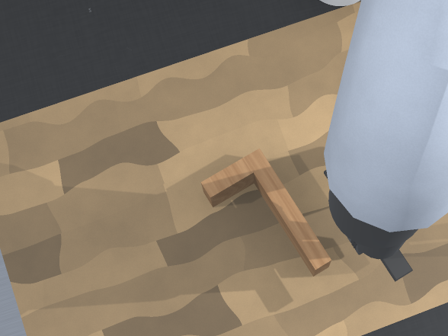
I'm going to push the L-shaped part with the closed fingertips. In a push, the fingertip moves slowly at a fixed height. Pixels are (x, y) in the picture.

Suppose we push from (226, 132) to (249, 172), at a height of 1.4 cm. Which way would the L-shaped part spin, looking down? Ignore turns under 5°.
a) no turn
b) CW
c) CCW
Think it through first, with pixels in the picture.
In the picture, it goes mostly down.
The center of mass is at (270, 204).
The push's line passes through the center of mass.
Pushing down, through the center of mass, slides it with almost no turn.
Answer: a
